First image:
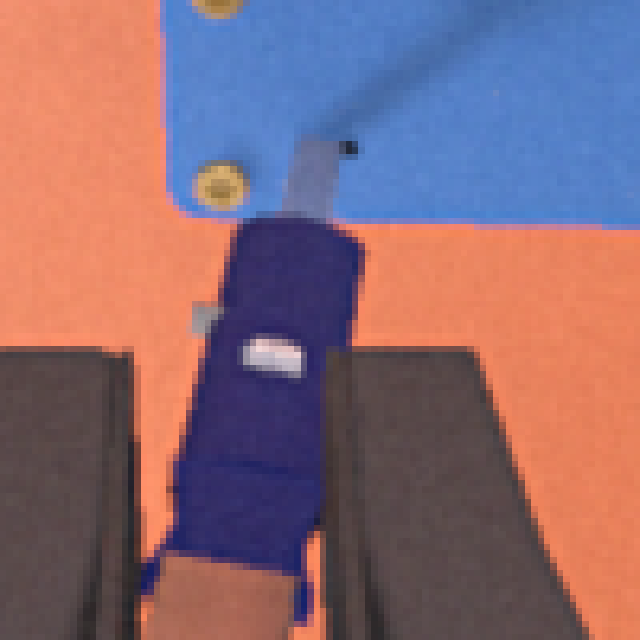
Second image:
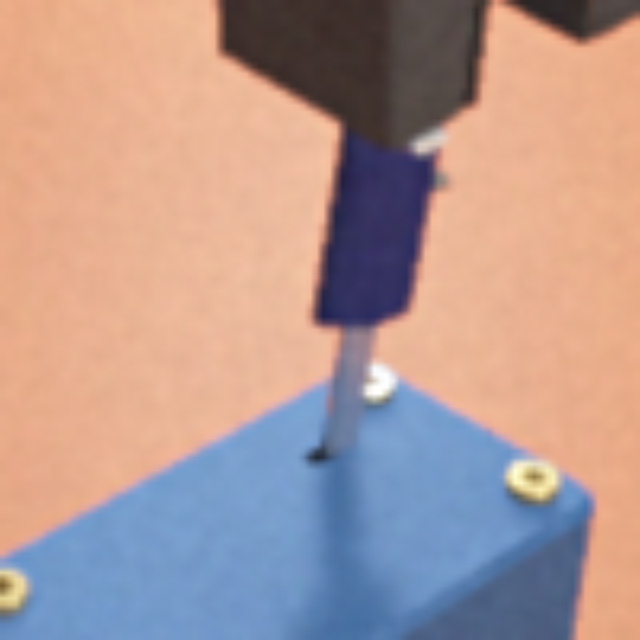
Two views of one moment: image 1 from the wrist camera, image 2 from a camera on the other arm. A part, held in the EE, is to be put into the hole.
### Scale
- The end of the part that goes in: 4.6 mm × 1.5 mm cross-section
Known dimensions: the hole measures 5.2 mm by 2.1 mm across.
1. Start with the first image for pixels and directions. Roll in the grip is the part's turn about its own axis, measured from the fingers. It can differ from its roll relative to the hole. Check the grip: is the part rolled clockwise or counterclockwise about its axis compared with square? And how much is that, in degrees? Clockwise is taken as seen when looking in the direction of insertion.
Hard to tell from this view: somewhere between 36° clockwise and 1° counterclockwise. I'd look again from closer, or from another side.

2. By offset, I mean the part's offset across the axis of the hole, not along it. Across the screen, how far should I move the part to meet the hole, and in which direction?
1.2 mm to the right

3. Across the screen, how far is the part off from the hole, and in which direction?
1.2 mm to the left

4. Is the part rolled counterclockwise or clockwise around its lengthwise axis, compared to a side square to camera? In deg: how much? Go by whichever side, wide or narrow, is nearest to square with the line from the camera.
Hard to tell from this view: somewhere between 11° clockwise and 27° counterclockwise. A closer look or another angle would help.

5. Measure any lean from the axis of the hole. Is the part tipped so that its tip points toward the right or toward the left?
Its tip points toward the right.

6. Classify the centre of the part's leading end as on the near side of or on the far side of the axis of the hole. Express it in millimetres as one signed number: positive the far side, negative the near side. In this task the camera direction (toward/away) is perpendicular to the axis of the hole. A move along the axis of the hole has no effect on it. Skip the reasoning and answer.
-0.7

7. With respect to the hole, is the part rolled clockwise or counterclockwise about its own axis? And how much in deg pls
Unclear from this view: somewhere between 17° clockwise and 21° counterclockwise. I'd look again from closer, or from another side.
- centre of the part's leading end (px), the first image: (319, 145)
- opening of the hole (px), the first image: (332, 148)
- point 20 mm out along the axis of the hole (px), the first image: (331, 280)
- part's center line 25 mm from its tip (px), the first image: (285, 312)
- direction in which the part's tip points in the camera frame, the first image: [0.17, -0.61, 0.77]
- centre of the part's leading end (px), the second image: (338, 447)
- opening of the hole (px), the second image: (325, 452)
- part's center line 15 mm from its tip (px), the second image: (361, 314)
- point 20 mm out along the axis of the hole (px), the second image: (339, 280)
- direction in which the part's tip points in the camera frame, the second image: [-0.10, 0.84, 0.54]
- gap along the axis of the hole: 0.4 mm
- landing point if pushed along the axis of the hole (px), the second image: (338, 450)
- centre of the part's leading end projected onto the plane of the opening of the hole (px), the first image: (319, 143)

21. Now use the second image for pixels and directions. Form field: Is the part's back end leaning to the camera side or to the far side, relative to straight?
The back end leans 4° to the far side.

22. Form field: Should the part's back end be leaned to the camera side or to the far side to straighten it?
The back end should be leaned 4° to the camera side.
